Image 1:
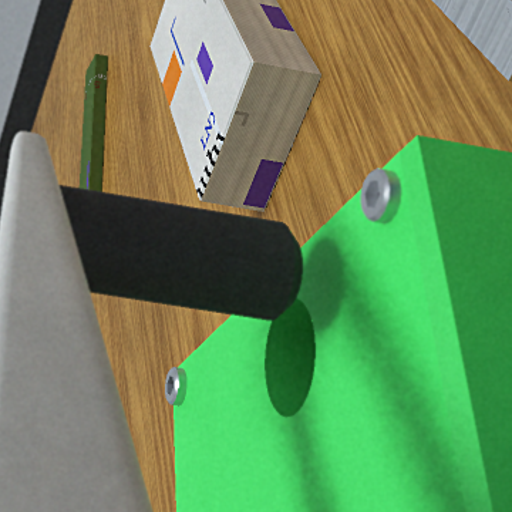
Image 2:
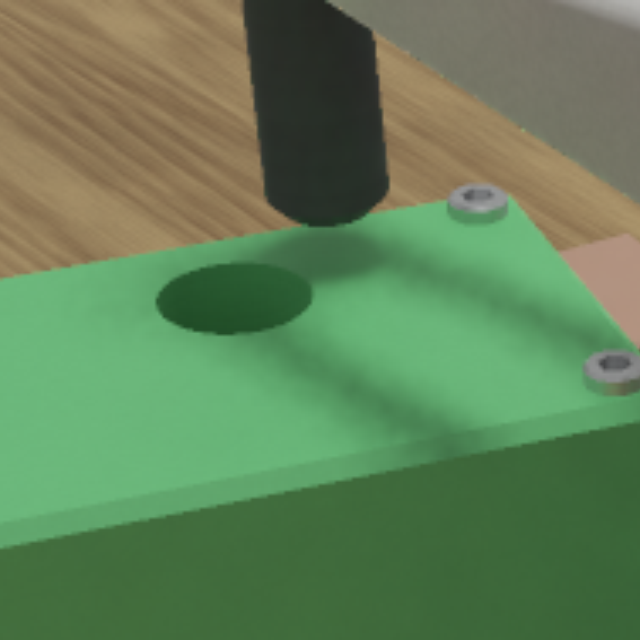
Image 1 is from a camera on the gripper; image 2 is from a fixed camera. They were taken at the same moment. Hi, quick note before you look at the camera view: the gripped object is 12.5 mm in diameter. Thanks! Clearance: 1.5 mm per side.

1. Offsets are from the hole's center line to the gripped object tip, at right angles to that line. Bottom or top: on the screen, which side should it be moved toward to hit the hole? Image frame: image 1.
bottom

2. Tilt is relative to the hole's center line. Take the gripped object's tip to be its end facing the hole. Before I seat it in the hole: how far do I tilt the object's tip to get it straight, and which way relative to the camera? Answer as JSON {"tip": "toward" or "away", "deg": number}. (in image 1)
{"tip": "away", "deg": 2}

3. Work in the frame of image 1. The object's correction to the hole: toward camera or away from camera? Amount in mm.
Away from camera, 8.4 mm.
